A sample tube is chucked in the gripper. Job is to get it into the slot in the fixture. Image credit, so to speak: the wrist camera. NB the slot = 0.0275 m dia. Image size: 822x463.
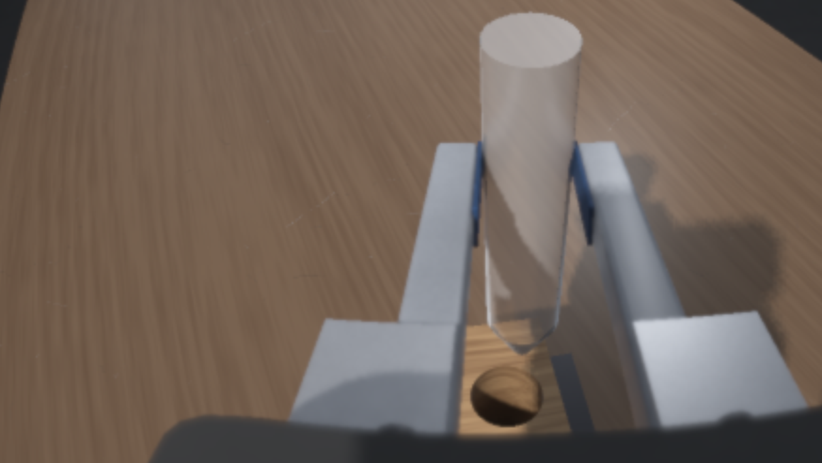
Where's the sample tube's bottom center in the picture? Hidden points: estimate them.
(521, 348)

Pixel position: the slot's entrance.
(506, 396)

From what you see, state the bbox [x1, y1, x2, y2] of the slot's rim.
[470, 366, 543, 427]

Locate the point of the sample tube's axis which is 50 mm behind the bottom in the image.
(524, 261)

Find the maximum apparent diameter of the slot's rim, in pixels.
73 px

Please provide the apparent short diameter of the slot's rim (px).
61 px

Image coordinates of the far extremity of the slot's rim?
(509, 366)

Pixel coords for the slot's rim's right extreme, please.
(543, 398)

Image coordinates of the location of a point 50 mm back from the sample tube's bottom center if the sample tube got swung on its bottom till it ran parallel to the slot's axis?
(529, 261)

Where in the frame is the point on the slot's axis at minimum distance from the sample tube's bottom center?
(509, 360)

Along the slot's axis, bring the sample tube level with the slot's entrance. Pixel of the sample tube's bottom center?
(518, 384)

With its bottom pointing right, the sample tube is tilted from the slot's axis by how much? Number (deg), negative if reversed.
2

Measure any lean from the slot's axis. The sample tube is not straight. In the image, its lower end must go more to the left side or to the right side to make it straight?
left

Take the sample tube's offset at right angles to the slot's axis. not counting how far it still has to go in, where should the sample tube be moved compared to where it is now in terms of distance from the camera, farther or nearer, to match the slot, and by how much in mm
nearer, 5.6 mm

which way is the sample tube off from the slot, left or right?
right

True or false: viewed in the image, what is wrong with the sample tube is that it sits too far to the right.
True
